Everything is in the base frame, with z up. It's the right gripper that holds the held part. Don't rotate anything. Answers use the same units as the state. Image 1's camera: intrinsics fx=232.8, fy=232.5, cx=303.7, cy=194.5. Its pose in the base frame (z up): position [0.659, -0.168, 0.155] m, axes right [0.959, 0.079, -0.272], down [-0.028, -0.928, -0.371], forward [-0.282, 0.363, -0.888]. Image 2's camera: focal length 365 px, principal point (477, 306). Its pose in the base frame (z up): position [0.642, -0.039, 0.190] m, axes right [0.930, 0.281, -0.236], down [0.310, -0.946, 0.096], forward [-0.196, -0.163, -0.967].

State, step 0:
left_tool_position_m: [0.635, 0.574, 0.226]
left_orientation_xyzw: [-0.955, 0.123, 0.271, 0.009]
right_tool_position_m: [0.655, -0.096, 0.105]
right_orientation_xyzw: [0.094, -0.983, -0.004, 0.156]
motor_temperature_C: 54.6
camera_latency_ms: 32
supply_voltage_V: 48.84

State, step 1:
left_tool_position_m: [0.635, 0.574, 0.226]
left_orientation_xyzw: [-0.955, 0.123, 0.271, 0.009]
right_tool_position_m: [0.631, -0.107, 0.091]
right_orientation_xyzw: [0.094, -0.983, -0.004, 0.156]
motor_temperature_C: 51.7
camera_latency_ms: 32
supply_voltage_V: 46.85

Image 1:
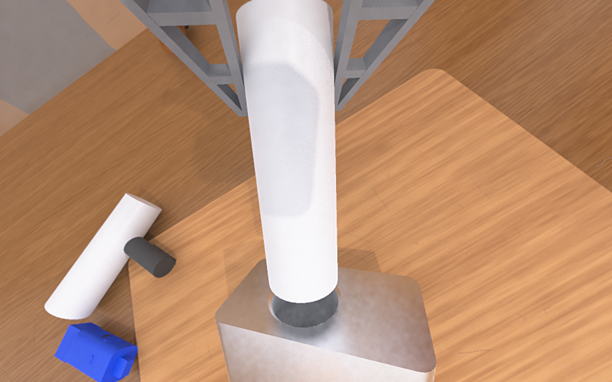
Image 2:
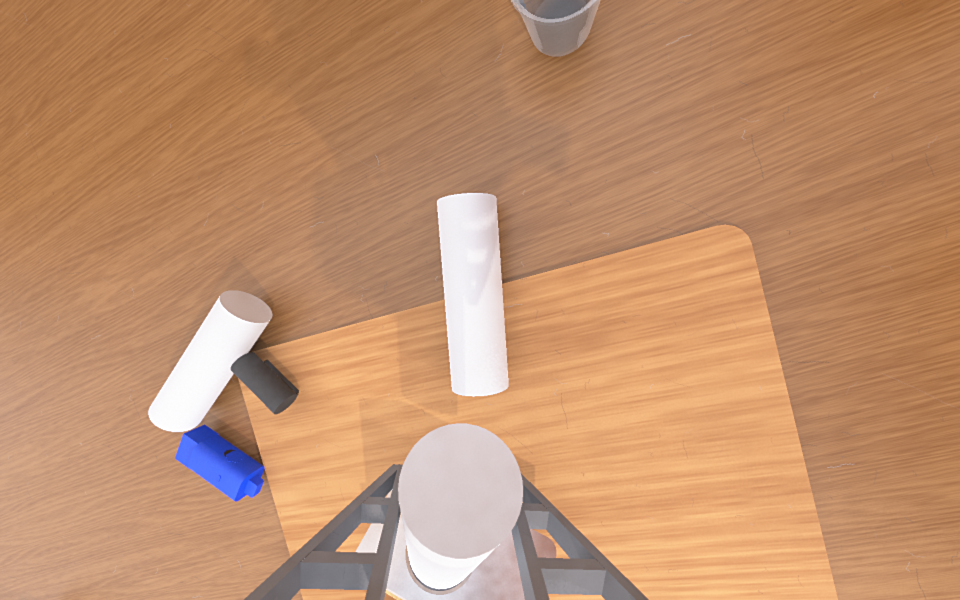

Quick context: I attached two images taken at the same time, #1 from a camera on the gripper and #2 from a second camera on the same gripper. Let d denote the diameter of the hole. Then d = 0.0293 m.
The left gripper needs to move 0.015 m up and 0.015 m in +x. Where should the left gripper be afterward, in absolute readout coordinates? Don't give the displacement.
[0.650, 0.574, 0.241]
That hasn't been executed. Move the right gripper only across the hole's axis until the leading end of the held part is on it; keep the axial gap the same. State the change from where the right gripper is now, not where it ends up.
[0.000, 0.000, 0.000]
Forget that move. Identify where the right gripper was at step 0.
[0.655, -0.096, 0.105]
